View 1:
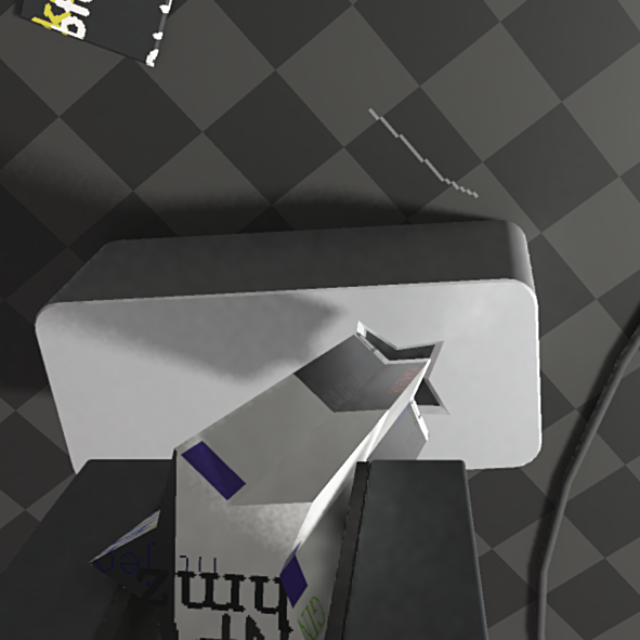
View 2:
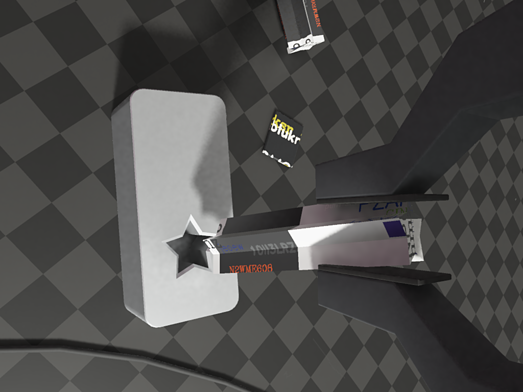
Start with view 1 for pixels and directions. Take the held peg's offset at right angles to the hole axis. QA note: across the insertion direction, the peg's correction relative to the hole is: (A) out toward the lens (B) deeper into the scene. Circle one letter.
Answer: B

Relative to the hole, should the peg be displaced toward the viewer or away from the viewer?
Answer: Away from the viewer

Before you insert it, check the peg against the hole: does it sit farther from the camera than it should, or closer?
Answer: Closer

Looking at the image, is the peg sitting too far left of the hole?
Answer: Yes

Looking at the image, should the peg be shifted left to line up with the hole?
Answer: No

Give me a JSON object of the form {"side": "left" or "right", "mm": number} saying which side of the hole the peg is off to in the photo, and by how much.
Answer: {"side": "left", "mm": 1}

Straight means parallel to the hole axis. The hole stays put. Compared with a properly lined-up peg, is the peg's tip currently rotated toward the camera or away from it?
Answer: The tip is rotated 19° away from the camera.

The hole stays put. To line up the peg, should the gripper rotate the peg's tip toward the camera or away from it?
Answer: Rotate the tip 19° toward the camera.

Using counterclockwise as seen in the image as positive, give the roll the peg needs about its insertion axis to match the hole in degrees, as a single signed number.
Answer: 4

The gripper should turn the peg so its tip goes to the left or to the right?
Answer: So the tip goes to the left.

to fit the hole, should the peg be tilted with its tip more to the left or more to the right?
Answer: left
